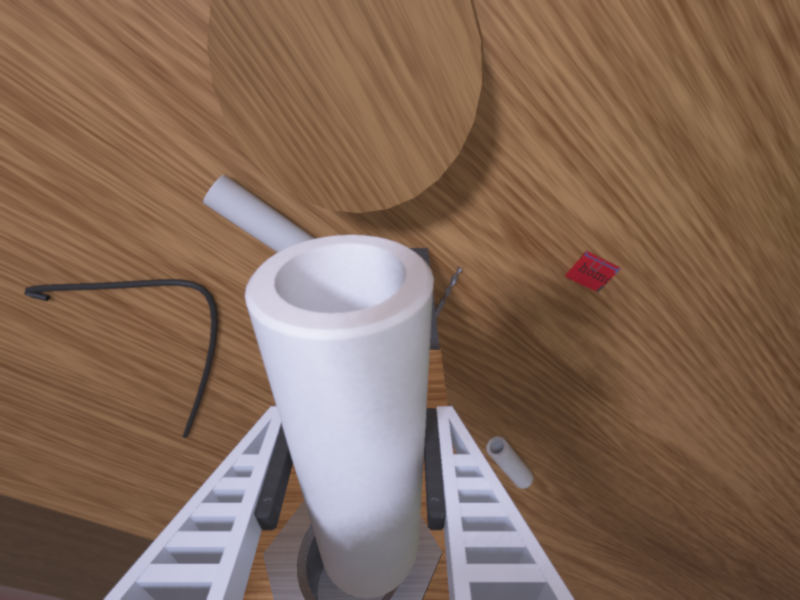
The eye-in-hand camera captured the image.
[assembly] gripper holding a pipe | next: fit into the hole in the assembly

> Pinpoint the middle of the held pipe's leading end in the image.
(370, 537)
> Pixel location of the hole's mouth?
(352, 552)
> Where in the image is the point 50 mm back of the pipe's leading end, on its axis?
(354, 389)
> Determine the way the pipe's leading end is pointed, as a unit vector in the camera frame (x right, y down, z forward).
[0.00, 0.82, 0.57]
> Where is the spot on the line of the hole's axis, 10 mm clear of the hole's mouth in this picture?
(347, 533)
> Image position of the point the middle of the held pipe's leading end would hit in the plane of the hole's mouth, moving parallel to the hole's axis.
(372, 553)
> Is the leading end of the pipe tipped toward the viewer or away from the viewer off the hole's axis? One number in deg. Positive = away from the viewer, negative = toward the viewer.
+1
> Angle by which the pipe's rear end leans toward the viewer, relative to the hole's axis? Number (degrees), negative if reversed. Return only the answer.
+1
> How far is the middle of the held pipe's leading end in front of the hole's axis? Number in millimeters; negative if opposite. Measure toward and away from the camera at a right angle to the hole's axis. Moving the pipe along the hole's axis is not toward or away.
+2
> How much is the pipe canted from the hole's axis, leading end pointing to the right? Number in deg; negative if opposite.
-1
